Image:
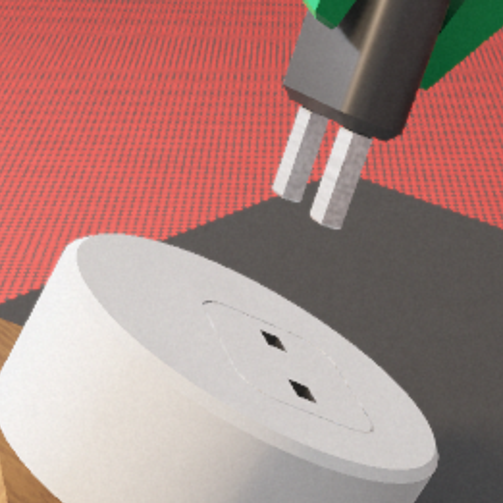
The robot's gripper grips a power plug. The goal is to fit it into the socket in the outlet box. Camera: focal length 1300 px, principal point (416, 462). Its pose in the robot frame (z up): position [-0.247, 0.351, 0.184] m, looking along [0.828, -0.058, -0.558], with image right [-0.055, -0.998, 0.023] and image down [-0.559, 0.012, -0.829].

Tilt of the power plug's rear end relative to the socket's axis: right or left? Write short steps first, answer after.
Tip at (304, 210)
30 mm back along its center line: (358, 56)
If it were straight, that would be at (385, 71)
The difference has a component of 31.4 px left
At about 5.5 px/mm, that's 31.4 / 5.5 = 5.7 mm
Its rear end leans asin(5.7 / 30) = 11° that way, so its tip points right
Final answer: Left

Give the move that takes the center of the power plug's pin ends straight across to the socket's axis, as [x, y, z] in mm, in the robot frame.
[5.1, -11.6, -8.1]

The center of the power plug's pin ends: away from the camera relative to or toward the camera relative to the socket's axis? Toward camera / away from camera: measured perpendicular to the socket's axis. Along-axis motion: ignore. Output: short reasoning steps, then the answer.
Tip at (304, 210), socket at (287, 365)
Gap along the axis ≈ 30.9 mm
Pushed straight in, it lands at (226, 342)
Its miss has a component of 11.9 px toward the camera
Scale that way ≈ 1.49 px/mm
Offset = 11.9 / 1.49 = 8.0 mm
Final answer: Toward

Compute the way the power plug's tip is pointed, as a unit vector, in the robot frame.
[-0.28, 0.35, -0.90]

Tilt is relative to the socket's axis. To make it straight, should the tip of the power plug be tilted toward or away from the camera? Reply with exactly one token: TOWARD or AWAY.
AWAY

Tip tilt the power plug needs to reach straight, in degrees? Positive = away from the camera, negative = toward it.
+5°

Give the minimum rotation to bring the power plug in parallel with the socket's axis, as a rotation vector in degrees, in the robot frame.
[10, -5, -5]

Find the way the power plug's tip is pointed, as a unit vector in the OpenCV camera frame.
[-0.35, 0.90, 0.25]
